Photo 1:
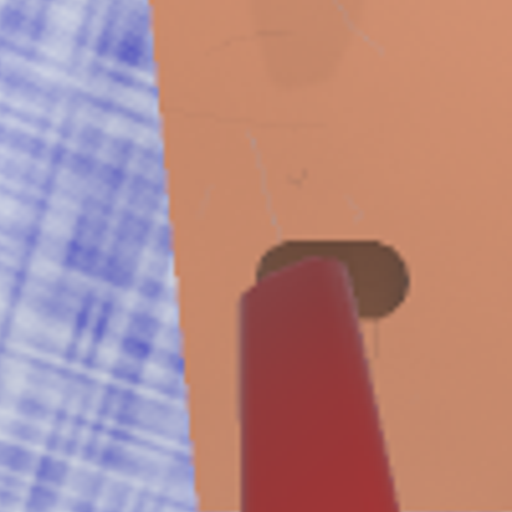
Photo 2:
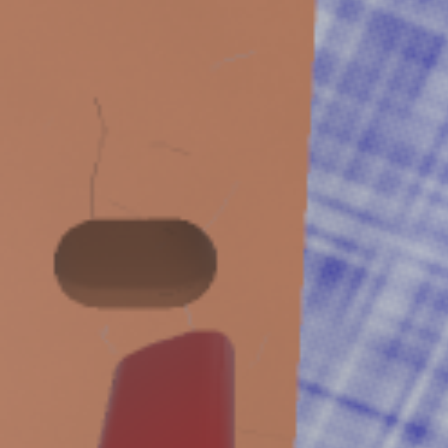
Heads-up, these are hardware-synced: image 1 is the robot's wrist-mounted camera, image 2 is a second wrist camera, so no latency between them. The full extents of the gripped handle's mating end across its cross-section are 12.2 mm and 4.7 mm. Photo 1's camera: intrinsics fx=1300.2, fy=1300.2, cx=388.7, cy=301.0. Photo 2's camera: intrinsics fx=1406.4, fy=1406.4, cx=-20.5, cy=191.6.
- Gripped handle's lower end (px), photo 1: (291, 277)
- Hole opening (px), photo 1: (332, 281)
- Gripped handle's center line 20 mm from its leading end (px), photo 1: (301, 365)
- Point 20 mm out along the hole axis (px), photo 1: (319, 360)
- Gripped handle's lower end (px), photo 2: (175, 349)
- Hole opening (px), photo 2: (135, 263)
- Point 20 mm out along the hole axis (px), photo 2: (150, 328)
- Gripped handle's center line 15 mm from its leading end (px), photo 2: (169, 407)
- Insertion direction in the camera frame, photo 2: [0.04, -0.26, 0.97]
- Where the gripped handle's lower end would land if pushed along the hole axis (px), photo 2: (165, 311)
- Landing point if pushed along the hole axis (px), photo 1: (301, 236)

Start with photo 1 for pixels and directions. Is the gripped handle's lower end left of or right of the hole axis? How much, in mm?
4.4 mm left

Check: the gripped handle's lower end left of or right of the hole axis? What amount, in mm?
4.4 mm left

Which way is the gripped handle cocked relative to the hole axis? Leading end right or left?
Left

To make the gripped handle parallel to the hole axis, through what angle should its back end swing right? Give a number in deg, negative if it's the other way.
-8

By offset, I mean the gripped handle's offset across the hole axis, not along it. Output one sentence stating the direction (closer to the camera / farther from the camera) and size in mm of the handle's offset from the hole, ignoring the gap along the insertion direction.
The handle is 4.6 mm closer to the camera.

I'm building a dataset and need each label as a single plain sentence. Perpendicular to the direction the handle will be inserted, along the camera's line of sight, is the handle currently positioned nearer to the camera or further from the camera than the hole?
It is positioned nearer to the camera.

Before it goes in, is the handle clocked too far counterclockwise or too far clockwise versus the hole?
counterclockwise

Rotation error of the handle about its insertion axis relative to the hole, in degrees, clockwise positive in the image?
-22

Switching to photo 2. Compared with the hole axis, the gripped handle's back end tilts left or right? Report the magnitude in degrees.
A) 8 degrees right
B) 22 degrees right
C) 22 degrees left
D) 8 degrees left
D

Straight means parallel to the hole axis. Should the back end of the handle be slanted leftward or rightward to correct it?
It should be slanted rightward.
